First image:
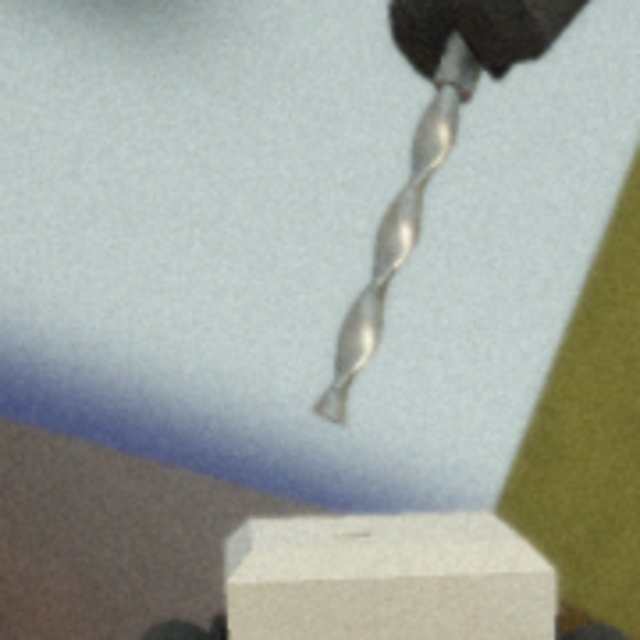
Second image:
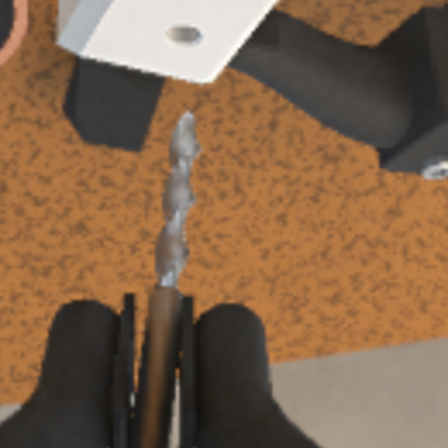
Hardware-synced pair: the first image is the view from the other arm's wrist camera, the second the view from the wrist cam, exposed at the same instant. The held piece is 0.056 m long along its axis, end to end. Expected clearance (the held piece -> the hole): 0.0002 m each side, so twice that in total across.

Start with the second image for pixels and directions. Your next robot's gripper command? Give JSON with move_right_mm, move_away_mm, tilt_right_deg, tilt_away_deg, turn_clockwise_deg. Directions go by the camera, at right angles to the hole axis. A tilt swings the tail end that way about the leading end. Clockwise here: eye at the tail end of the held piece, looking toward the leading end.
{"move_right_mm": -0.9, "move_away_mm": -2.2, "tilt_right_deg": 3, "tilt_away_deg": 27, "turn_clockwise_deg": 0}
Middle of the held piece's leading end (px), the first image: (328, 418)
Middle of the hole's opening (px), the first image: (348, 533)
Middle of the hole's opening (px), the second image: (182, 36)
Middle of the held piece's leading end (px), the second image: (188, 125)
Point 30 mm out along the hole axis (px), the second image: (176, 270)
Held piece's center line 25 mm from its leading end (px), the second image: (171, 262)
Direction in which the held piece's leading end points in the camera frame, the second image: [0.06, -0.69, 0.72]
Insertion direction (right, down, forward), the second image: [0.02, -0.94, 0.33]
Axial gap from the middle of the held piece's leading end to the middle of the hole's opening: 10.6 mm
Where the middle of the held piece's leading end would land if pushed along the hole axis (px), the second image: (190, 47)
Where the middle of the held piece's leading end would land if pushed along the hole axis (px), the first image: (331, 537)
